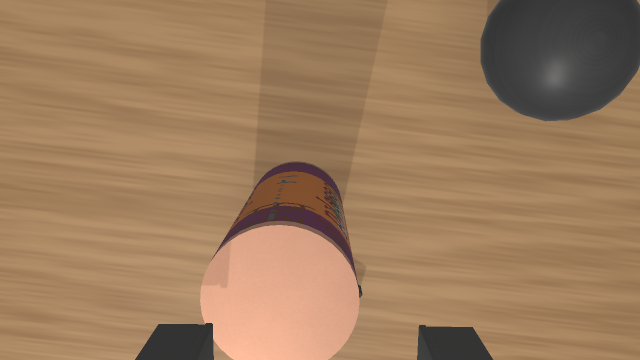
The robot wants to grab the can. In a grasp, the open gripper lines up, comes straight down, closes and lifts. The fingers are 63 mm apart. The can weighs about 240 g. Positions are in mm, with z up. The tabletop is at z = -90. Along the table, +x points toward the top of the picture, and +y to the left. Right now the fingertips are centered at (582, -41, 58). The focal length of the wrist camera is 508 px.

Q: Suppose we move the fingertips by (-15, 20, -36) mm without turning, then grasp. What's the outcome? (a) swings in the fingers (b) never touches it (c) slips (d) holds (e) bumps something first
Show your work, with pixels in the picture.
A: Open fingertips: (183, 335) and (347, 337)
Their height above the table: 112 mm
Way in: clear.
The fingers overlap it by 22 mm from their tips.
They meet a corner or a slope.
That's too steep for friction to hold.
Answer: c

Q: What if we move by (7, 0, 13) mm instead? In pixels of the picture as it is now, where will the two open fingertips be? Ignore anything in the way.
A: (203, 346) and (427, 348)

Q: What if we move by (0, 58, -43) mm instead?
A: (88, 291) and (249, 292)

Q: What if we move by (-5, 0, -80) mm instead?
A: (248, 269) and (384, 270)

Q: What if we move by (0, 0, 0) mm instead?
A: (213, 348) and (417, 350)
